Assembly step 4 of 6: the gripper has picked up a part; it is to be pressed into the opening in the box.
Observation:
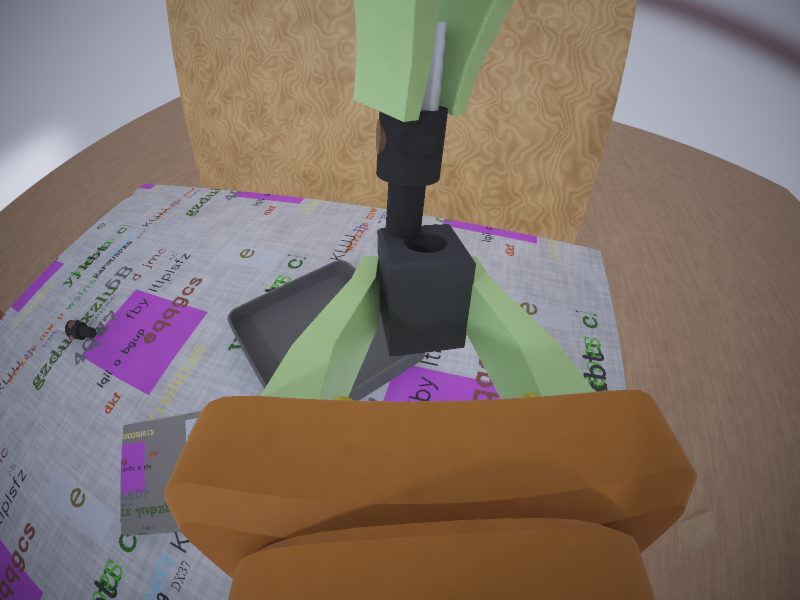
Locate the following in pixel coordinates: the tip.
(403, 230)

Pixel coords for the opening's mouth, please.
(425, 242)

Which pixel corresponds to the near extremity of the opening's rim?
(426, 252)

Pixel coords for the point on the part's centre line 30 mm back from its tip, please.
(410, 152)

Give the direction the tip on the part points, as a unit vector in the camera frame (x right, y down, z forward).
[-0.08, 0.79, 0.61]

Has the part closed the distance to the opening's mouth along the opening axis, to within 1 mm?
Yes

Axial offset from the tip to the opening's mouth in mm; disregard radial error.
0.7 mm

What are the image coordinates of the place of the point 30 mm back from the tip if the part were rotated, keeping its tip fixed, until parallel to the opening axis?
(404, 150)

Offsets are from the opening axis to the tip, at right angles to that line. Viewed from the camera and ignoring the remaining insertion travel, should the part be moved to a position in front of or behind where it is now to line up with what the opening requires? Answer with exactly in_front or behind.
in_front

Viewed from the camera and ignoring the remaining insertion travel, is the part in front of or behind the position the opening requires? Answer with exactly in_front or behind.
behind

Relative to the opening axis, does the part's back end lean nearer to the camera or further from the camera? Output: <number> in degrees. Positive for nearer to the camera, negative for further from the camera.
4

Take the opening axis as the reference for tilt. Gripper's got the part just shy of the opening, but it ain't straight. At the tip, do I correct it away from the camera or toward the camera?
Toward

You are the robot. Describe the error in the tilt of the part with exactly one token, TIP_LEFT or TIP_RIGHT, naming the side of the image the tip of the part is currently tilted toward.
TIP_LEFT
